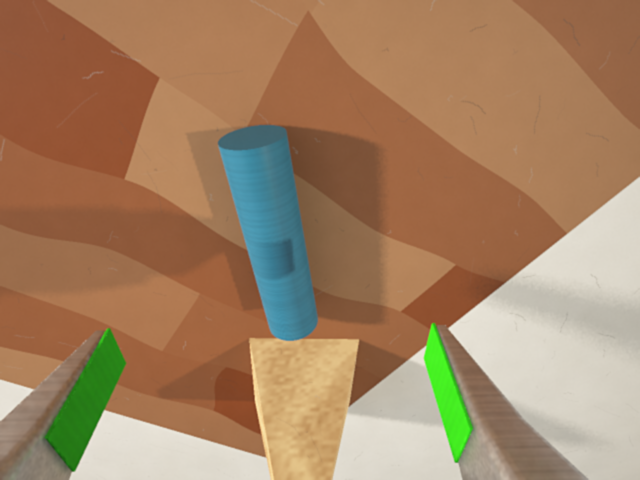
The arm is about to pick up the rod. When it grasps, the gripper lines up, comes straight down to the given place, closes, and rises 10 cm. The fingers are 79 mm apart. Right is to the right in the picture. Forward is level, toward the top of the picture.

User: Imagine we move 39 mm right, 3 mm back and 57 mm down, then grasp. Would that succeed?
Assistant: No.

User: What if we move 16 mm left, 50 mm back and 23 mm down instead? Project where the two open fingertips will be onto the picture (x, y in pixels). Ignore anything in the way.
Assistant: (142, 386) and (350, 382)

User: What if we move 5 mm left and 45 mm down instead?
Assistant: (157, 243) and (381, 240)
